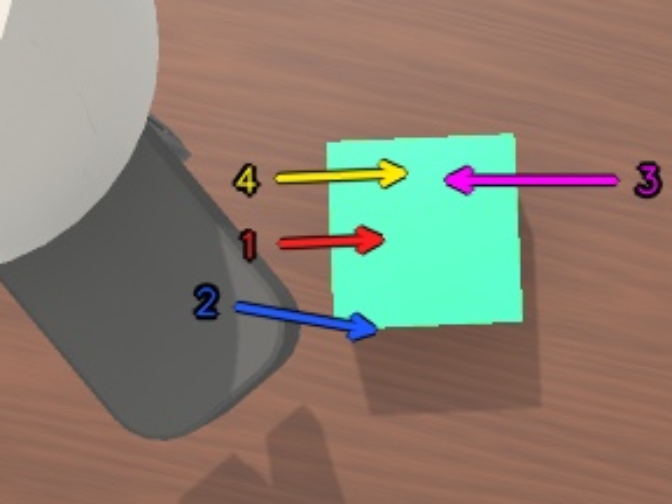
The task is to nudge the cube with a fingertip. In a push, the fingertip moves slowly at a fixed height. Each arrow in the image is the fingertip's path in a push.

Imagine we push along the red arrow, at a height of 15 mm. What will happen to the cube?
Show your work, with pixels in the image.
The push goes from (282, 243) to (378, 239).
In the image, it goes mostly right.
The center of mass is at (424, 236).
The push's line passes through the center of mass.
Pushing right, through the center of mass, slides it with almost no turn.
Answer: It slides along with almost no turn.
